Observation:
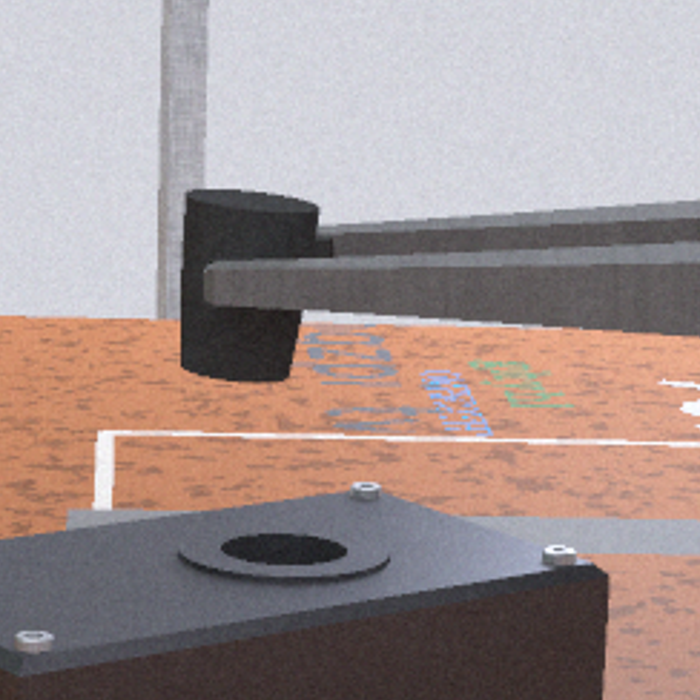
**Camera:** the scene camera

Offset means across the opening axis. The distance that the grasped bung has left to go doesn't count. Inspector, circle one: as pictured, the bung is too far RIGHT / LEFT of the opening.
Left

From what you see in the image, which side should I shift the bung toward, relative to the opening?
The right

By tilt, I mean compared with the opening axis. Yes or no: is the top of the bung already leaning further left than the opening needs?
no
